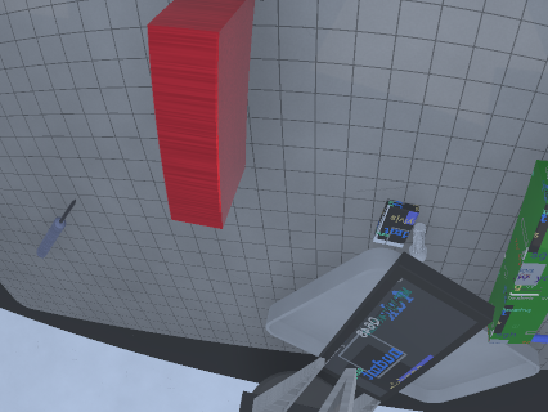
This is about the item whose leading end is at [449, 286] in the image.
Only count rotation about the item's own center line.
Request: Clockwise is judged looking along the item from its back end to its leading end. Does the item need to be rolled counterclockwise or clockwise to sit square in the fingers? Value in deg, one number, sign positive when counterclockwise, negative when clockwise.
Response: -17.1

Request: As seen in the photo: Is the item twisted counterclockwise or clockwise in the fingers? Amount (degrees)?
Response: clockwise, 17.1°

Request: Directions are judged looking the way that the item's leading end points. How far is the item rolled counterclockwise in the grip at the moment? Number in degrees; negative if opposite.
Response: +17.1
